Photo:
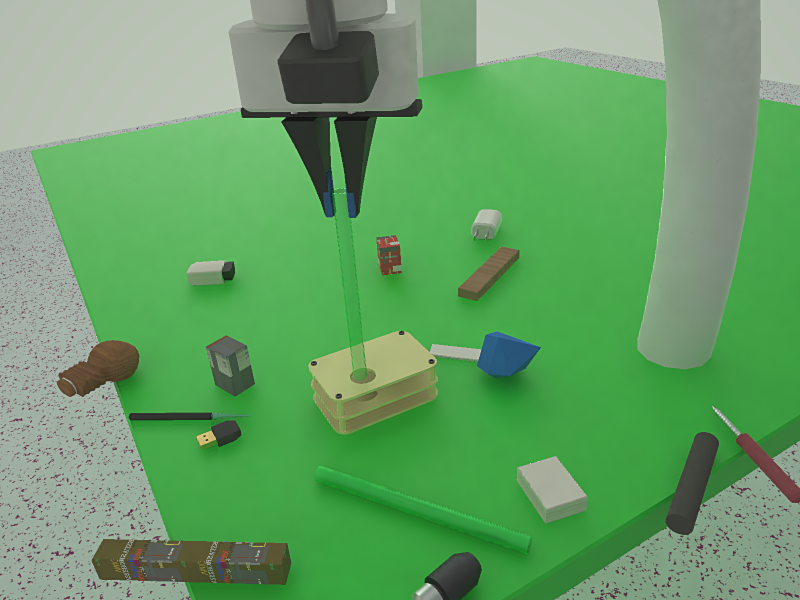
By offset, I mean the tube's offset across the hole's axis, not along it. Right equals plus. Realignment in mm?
2.0 mm
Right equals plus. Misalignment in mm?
-2.0 mm
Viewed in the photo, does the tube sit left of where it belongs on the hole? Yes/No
Yes
